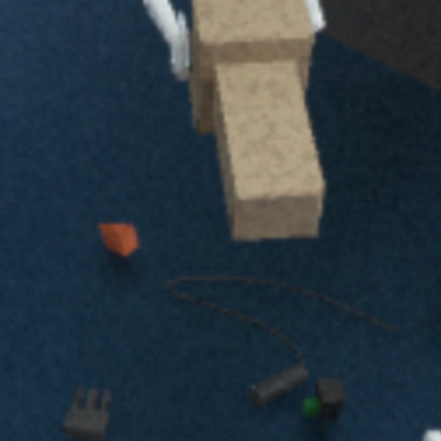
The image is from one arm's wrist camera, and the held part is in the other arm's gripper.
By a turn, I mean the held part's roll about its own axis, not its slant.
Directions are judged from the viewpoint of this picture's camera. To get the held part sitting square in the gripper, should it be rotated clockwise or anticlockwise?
anticlockwise
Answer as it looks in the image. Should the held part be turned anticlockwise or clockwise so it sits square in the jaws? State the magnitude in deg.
anticlockwise, 19.1°
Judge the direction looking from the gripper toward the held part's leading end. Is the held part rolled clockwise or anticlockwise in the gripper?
anticlockwise
